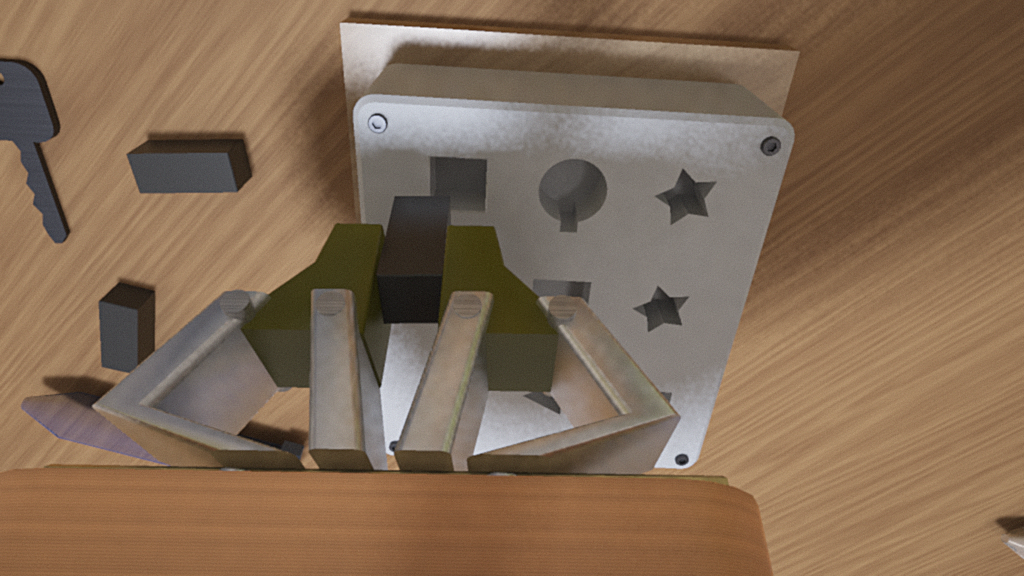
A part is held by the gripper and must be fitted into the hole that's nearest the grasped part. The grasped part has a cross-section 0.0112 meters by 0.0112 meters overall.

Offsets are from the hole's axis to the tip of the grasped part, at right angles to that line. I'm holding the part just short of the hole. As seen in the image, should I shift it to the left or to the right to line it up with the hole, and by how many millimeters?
To the right, 5.2 mm
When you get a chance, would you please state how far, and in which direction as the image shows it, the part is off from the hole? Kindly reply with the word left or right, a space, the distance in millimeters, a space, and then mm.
left 5.2 mm
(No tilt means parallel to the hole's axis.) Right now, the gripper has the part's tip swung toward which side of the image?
Left
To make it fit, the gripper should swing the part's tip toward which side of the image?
Right
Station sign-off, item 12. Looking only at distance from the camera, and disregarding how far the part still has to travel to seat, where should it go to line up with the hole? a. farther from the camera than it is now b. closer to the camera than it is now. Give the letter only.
b
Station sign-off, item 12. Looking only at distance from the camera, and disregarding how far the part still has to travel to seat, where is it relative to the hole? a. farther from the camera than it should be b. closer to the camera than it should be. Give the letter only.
a
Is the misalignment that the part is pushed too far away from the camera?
Yes
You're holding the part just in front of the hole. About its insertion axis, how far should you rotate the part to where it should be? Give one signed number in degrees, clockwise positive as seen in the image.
+2°
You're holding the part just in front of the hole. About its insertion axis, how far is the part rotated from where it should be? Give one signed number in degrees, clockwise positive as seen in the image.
-2°
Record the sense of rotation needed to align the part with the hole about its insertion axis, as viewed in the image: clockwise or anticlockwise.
clockwise
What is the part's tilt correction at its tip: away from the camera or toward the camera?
The tip needs 5° away from the camera.
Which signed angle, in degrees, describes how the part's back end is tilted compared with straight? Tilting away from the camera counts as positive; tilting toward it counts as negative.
+5°
